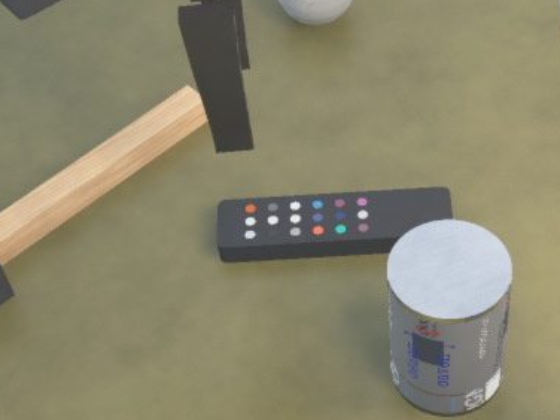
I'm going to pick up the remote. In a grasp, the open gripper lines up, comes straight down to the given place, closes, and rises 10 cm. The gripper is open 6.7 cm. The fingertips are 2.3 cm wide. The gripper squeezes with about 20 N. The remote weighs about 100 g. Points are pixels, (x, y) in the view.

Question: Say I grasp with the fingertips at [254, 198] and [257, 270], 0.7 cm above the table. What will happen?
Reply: It's held firmly, and lifts cleanly.
